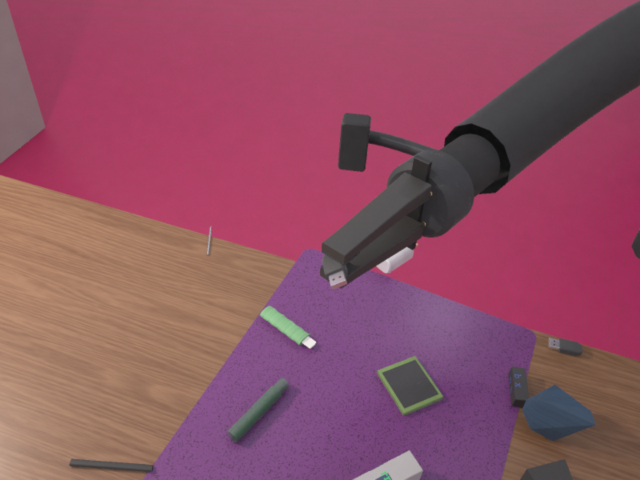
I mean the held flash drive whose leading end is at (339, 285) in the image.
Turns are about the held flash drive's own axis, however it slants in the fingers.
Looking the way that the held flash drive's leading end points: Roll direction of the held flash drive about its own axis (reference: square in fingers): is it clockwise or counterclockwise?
Clockwise
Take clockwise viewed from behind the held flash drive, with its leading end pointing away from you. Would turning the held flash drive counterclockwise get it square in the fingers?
Yes
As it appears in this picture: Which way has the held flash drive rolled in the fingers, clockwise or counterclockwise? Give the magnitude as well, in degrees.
Counterclockwise, 26.0°
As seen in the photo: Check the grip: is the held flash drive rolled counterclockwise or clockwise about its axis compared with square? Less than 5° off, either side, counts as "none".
Counterclockwise
